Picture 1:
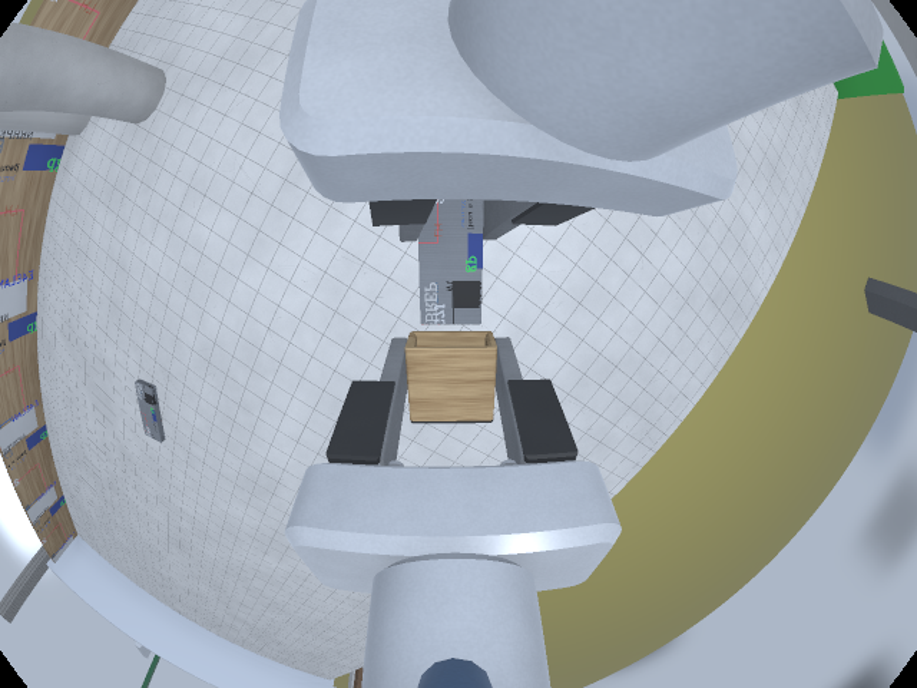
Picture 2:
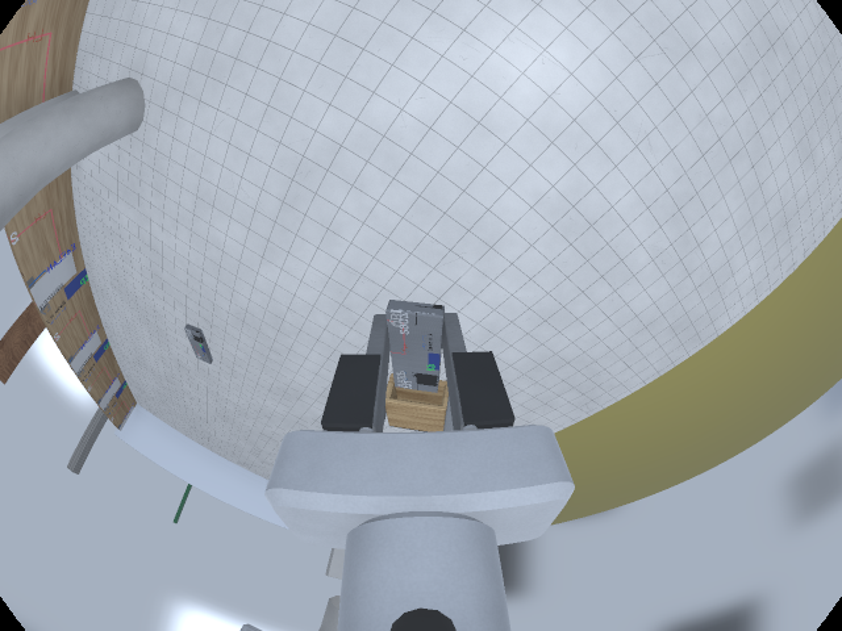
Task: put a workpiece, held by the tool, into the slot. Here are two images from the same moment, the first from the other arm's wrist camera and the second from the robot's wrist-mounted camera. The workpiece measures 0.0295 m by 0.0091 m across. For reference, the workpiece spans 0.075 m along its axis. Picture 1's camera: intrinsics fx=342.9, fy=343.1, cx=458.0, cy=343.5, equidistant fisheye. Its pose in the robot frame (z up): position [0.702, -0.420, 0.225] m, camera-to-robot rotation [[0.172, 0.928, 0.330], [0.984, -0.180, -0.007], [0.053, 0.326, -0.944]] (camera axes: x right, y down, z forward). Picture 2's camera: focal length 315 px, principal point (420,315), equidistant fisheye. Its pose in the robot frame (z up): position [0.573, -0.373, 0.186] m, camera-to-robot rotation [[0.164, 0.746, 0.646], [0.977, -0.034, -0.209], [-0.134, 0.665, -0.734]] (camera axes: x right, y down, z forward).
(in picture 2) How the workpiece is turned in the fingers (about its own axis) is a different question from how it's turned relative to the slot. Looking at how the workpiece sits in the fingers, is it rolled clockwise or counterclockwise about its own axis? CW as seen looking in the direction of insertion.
clockwise

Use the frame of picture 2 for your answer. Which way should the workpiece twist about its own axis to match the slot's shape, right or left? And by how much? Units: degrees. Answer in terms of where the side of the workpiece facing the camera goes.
0 degrees

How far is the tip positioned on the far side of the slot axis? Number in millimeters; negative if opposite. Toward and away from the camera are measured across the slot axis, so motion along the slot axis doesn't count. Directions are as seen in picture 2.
-0.6
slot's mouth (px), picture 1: (451,339)
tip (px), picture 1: (450,322)
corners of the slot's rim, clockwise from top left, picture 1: (416,333), (485,333), (488,344), (413,345)
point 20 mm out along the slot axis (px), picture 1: (450,301)
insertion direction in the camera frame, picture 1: [0.00, 0.92, 0.38]
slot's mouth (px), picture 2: (417,390)
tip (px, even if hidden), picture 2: (417,385)
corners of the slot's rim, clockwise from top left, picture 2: (394,378), (444,384), (441,404), (389,396)
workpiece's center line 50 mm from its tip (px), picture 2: (416,338)
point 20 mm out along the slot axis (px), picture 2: (417,375)
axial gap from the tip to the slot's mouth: 9.2 mm
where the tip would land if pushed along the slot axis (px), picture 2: (417,391)
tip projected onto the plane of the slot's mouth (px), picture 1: (451,339)
